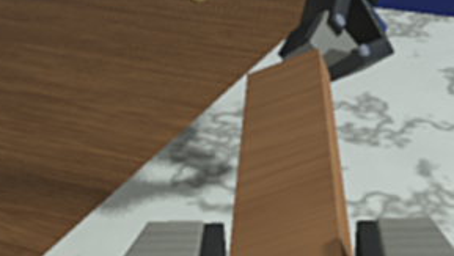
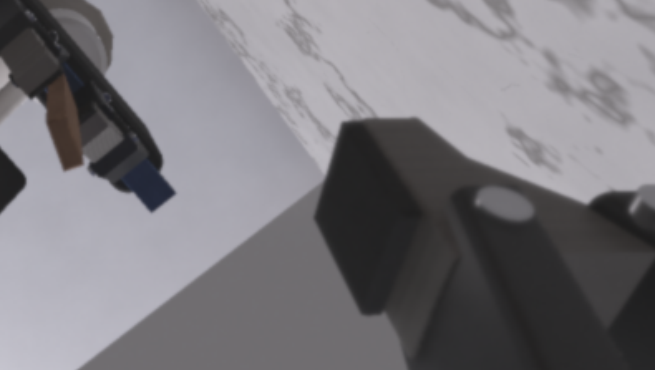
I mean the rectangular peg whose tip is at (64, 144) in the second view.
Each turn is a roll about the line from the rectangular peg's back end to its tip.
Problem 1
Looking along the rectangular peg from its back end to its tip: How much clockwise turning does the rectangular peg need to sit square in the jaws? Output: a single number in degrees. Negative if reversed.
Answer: +21
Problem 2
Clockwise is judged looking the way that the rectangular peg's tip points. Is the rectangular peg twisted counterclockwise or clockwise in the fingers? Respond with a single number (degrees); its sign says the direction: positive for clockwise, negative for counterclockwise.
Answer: -21
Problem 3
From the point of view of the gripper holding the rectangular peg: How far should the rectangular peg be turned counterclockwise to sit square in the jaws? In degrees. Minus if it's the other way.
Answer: -21
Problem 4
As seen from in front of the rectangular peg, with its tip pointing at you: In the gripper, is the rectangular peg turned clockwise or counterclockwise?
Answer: clockwise
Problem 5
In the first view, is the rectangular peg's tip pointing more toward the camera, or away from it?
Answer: away
